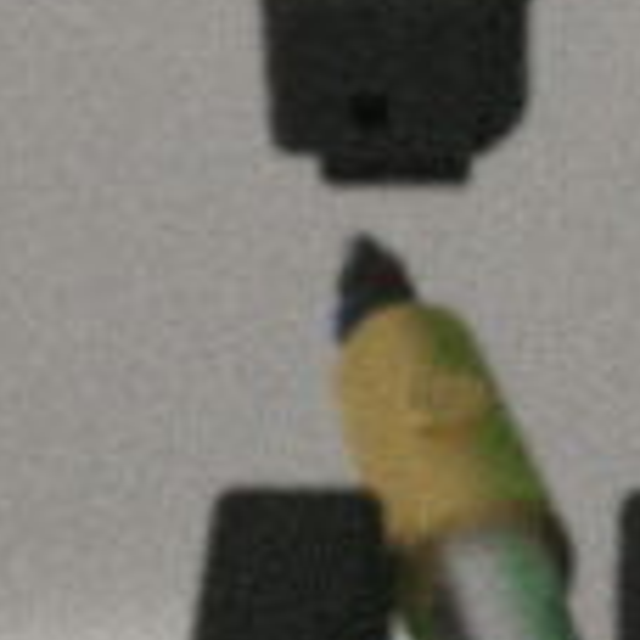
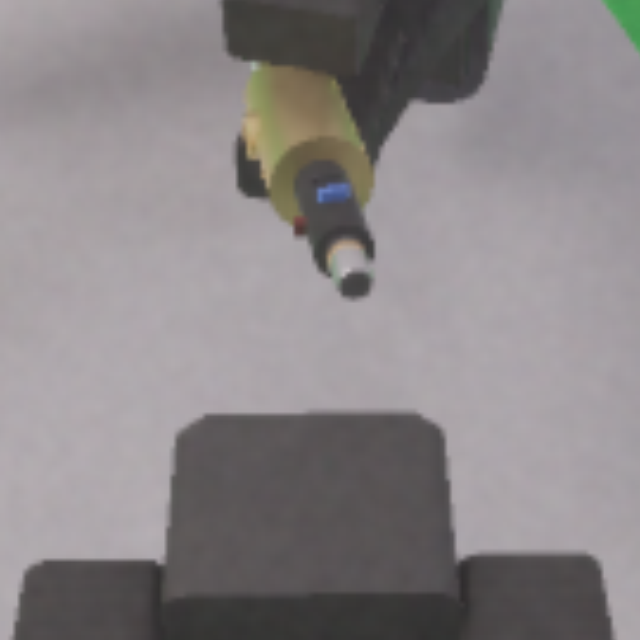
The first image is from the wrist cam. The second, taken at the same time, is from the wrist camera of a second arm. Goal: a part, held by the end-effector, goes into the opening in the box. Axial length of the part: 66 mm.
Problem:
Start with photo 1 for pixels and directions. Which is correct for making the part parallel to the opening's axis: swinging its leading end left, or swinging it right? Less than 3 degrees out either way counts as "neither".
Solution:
right

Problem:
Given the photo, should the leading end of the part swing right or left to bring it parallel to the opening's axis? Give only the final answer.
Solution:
right

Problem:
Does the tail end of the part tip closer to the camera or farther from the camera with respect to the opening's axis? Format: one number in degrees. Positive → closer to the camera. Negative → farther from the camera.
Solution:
13

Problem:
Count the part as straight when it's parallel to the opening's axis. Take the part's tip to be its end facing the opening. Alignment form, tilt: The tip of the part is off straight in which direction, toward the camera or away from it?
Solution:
The tip is off straight by 13° away from the camera.

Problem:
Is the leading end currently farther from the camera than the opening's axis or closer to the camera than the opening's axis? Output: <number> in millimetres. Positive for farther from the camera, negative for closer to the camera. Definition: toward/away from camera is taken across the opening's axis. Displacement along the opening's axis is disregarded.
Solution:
0.4
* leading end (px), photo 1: (359, 249)
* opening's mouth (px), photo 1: (370, 112)
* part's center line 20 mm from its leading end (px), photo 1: (406, 371)
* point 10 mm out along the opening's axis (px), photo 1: (360, 171)
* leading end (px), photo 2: (355, 285)
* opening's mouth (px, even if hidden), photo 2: (356, 473)
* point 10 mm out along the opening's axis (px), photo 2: (352, 373)
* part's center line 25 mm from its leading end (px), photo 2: (314, 165)
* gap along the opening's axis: 20.9 mm
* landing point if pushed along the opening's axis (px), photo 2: (363, 480)
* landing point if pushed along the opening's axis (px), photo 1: (381, 117)
